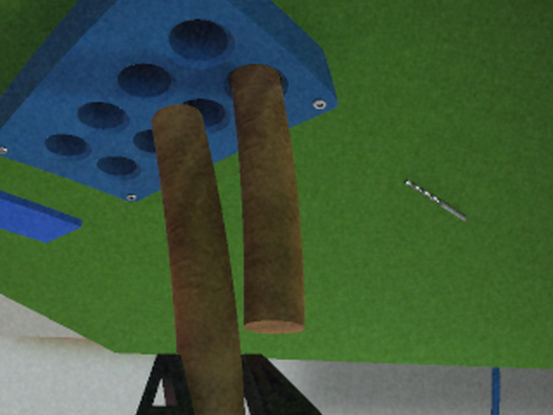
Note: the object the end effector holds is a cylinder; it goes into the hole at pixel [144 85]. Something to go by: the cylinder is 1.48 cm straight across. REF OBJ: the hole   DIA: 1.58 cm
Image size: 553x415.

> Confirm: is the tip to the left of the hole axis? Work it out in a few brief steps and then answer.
Tip at [177, 121], hole at [144, 85]
Gap along the axis ≈ 12.2 mm
Pushed straight in, it lands at [175, 89]
Its miss has a component of 31.4 px to the right
Scale that way ≈ 3.41 px/mm
Offset = 31.4 / 3.41 = 9.2 mm
Answer: no
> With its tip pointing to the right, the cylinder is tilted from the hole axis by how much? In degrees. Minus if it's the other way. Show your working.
Tip at [177, 121]
50 mm back along its center line: [202, 286]
If it were straight, that would be at [176, 290]
The difference has a component of 24.9 px to the right
At about 4.13 px/mm, that's 24.9 / 4.13 = 6.0 mm
Its back end leans asin(6.0 / 50) = 7° that way, so its tip points to the left
Answer: -7
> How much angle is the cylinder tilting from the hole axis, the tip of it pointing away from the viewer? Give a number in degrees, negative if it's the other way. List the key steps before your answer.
Tip at [177, 121]
50 mm back along its center line: [202, 286]
If it were straight, that would be at [176, 290]
The difference has a component of 4.0 px toward the viewer
At about 1.22 px/mm, that's 4.0 / 1.22 = 3.3 mm
Its back end leans asin(3.3 / 50) = 4° that way, so its tip points away from the viewer
Answer: 4
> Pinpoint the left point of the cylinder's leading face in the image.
[151, 122]
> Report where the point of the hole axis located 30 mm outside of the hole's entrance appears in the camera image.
[143, 169]
